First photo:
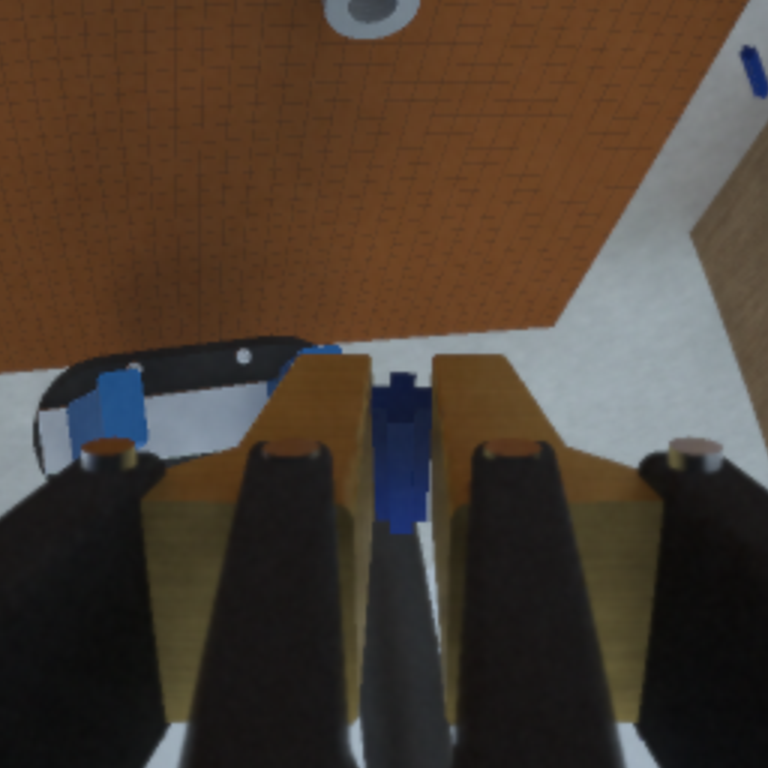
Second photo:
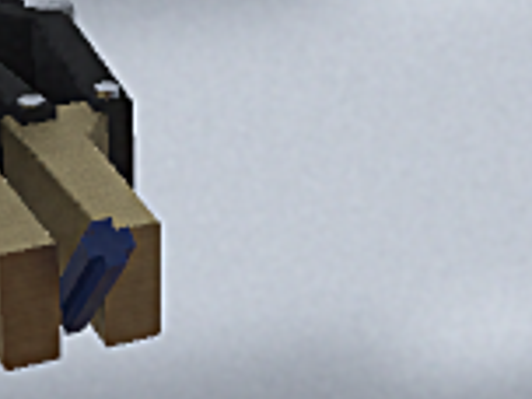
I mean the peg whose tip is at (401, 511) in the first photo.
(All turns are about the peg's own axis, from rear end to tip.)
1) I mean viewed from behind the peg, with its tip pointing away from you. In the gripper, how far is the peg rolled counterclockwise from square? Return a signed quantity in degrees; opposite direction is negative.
-3

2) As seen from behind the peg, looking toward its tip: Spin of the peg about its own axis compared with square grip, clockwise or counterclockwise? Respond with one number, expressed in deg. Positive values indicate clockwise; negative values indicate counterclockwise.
3

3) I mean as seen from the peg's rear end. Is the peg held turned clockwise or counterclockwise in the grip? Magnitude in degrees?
clockwise, 3°
